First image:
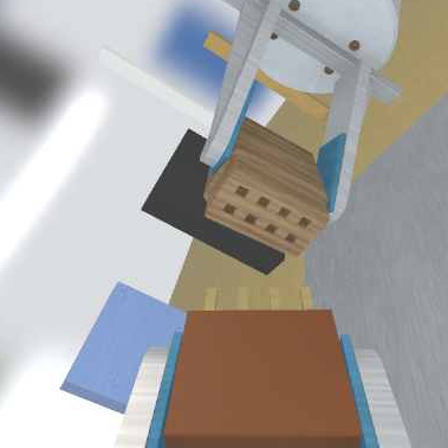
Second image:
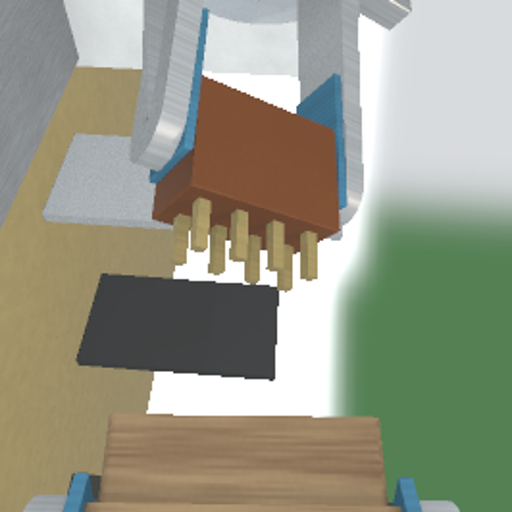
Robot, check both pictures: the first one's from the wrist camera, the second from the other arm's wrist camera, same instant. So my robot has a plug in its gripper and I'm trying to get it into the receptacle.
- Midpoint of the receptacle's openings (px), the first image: x=267, y=217
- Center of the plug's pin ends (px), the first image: x=258, y=301
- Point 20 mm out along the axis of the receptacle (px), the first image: x=271, y=262
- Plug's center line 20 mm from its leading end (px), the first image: x=260, y=378
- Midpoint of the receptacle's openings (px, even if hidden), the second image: x=244, y=426
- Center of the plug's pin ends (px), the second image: x=245, y=271
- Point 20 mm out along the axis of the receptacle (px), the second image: x=245, y=298
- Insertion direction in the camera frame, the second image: [-0.01, 0.85, -0.52]
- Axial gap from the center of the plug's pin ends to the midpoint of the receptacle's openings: 27.8 mm
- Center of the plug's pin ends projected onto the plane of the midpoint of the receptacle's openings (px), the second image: x=243, y=432
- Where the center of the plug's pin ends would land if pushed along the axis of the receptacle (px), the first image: x=256, y=231

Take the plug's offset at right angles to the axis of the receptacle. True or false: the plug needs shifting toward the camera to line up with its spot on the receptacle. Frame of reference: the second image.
True

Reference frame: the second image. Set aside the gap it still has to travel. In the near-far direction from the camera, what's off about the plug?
It's too far from the camera.

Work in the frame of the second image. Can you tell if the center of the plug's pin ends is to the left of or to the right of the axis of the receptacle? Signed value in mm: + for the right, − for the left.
-0.1

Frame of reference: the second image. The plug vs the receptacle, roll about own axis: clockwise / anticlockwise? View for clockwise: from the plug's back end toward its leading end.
Anticlockwise

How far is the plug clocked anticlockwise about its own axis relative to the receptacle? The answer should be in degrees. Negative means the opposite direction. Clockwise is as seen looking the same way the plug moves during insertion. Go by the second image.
31.7

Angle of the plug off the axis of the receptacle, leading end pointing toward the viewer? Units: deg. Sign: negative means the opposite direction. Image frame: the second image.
-1.3
